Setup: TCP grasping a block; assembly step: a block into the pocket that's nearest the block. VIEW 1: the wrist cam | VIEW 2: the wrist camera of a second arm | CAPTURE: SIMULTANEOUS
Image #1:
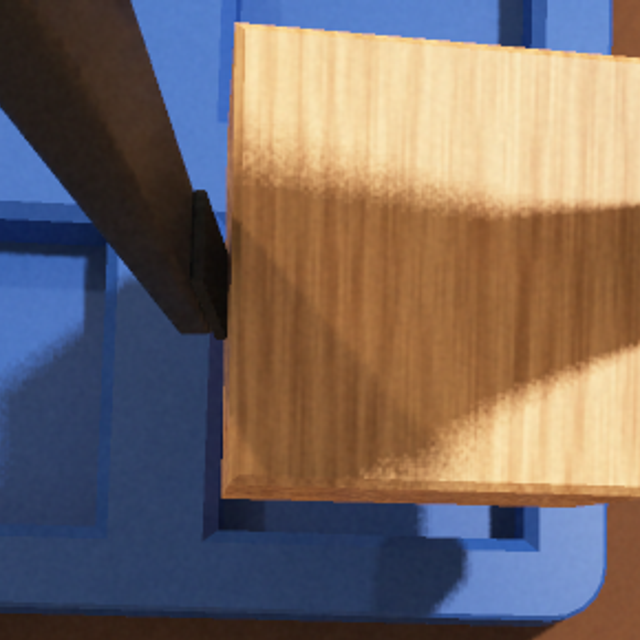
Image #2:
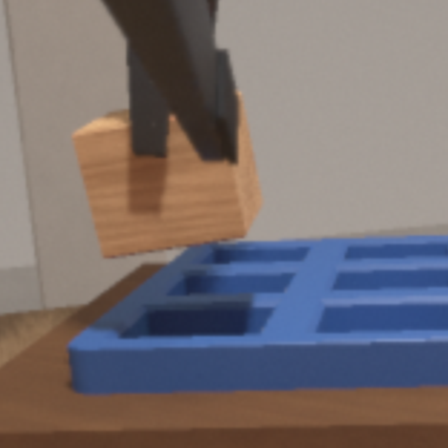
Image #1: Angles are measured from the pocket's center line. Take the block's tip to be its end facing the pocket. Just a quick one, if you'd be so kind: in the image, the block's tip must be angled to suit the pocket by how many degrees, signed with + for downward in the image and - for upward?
+7°
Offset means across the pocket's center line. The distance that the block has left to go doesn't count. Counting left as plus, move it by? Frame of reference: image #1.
2.0 mm
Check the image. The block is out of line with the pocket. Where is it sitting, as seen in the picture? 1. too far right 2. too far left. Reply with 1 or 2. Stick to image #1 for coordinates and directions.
1
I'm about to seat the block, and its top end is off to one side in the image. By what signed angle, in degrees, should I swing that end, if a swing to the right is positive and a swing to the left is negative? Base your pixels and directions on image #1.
-5°
